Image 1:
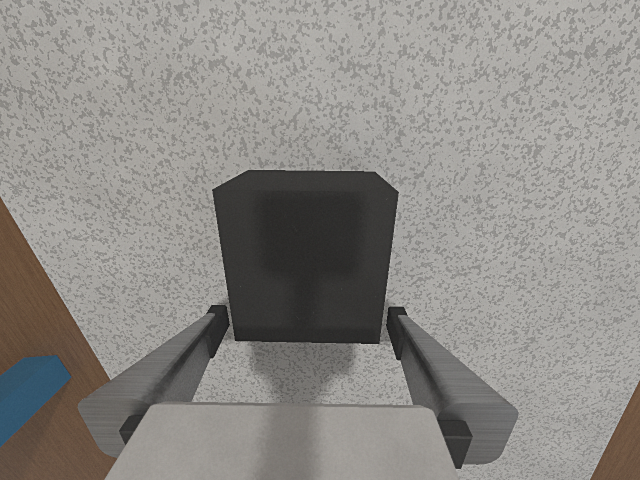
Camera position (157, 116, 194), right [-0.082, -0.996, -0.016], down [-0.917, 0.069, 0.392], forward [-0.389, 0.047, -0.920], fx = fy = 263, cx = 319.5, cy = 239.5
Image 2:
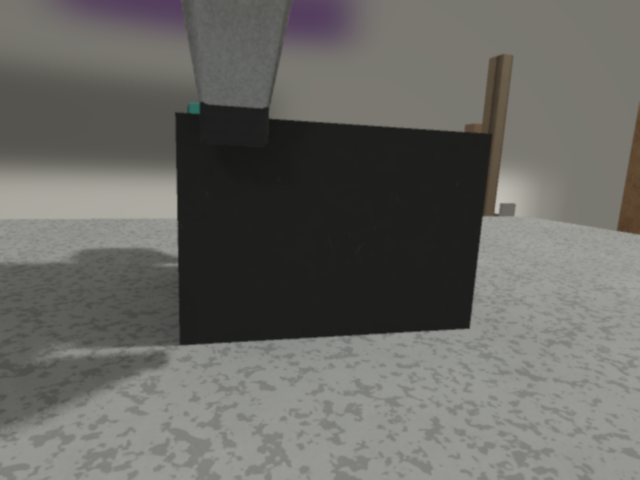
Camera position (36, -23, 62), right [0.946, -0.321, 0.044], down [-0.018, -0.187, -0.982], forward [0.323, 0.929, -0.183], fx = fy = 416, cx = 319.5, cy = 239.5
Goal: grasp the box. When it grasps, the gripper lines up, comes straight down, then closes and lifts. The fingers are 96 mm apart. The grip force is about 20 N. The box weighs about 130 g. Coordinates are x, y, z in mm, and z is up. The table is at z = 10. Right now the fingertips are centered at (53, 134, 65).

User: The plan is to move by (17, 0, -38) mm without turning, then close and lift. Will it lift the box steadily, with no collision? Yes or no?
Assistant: Yes
